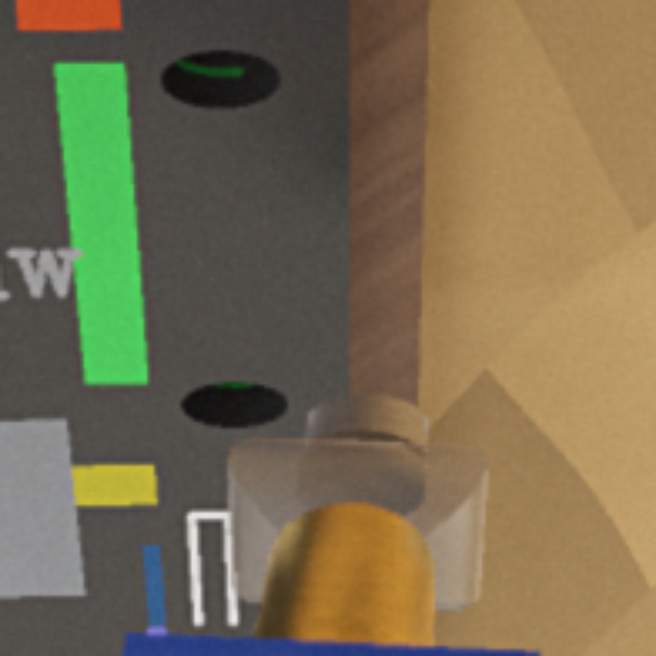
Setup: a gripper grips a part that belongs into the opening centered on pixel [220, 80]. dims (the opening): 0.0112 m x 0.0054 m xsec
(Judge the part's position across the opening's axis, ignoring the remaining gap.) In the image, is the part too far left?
No

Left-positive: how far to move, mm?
14 mm

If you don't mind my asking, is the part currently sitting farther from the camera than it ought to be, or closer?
farther

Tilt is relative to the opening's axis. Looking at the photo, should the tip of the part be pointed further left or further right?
It should be pointed further left.

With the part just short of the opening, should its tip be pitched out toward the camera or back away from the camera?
Out toward the camera
